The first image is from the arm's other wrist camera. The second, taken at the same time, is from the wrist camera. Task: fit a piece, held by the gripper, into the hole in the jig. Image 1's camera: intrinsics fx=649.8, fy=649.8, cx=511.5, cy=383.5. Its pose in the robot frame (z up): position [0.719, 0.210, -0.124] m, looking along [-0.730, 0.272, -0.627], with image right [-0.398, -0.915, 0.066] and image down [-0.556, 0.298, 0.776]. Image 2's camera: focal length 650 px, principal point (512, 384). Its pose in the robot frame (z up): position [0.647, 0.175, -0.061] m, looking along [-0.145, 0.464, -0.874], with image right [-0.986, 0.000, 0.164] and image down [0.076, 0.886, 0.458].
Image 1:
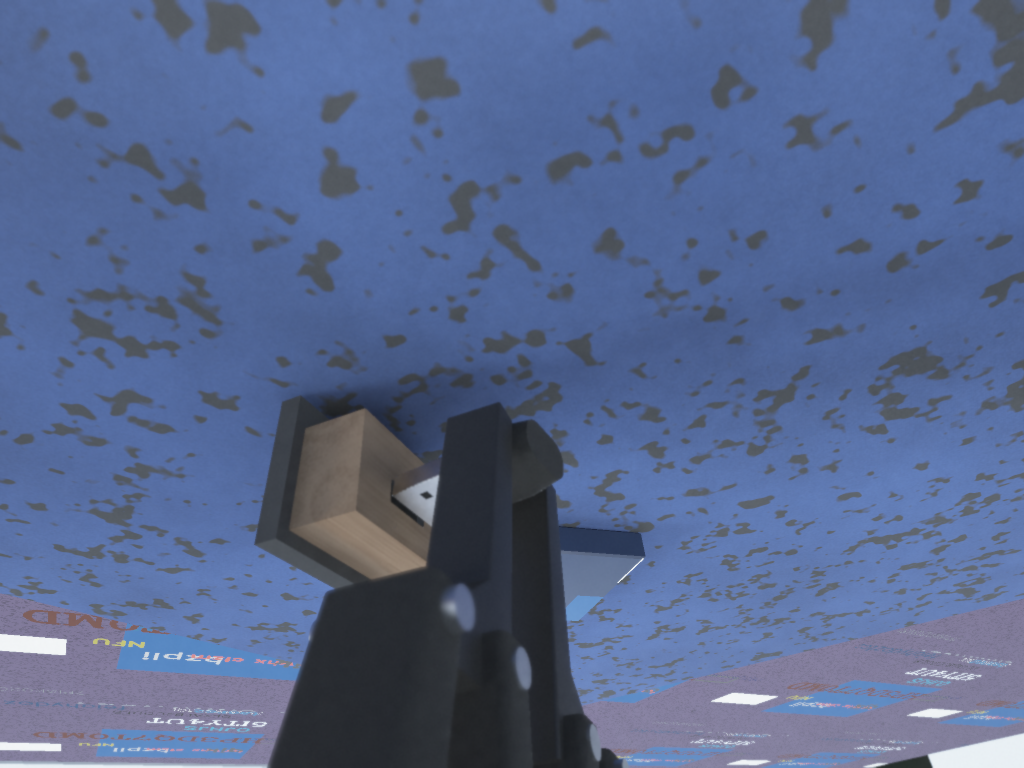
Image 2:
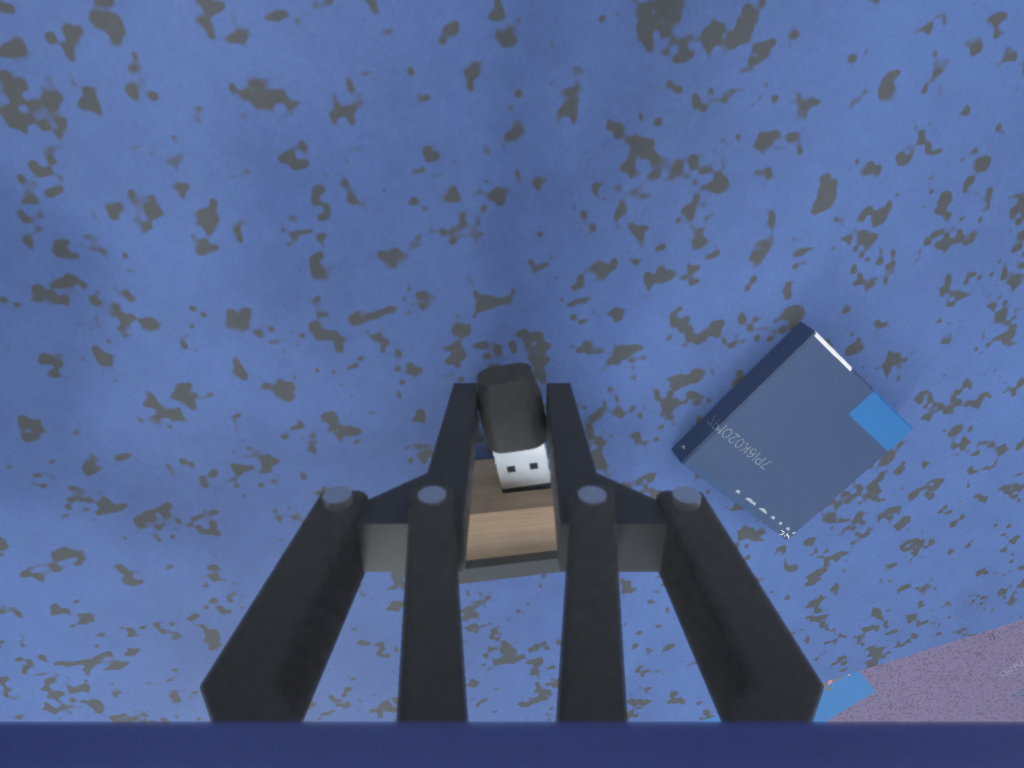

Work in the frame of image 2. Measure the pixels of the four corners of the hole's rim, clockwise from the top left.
(499, 481), (549, 476), (553, 488), (502, 493)
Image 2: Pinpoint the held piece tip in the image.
(526, 480)
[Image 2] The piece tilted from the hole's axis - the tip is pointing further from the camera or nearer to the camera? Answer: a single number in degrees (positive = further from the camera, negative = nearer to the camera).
2.6
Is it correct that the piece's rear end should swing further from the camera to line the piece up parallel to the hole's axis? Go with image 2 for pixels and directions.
yes
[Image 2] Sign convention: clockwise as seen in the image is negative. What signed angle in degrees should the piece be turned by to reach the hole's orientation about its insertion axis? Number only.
9.4
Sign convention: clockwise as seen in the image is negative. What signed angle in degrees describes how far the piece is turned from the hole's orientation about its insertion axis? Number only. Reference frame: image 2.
-9.4
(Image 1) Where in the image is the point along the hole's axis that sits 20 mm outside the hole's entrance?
(503, 477)
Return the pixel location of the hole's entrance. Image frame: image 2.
(526, 484)
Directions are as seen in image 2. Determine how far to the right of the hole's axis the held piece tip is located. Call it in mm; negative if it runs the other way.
0.0
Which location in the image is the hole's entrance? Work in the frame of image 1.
(408, 504)
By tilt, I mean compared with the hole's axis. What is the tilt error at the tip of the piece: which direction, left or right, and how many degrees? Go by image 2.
Right, 9.9°
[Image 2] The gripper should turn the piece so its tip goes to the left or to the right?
So the tip goes to the left.
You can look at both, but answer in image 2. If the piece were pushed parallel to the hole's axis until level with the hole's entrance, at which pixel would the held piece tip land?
(526, 484)
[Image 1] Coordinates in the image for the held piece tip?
(413, 502)
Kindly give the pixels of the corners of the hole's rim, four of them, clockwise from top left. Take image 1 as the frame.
(391, 478), (424, 506), (423, 528), (390, 501)
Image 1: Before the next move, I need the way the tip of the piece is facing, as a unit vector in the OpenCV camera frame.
[-0.83, 0.38, 0.40]
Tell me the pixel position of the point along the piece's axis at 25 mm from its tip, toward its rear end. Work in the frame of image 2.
(507, 391)
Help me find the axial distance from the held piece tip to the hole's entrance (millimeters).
1.2 mm
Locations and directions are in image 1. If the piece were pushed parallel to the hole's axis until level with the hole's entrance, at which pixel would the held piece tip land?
(408, 503)
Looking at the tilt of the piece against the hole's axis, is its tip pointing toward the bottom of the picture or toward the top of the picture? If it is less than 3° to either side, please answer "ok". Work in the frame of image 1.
down
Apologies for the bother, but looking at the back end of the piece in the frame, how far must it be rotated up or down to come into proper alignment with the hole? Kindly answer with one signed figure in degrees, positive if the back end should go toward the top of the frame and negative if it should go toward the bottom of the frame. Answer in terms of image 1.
-5.0°
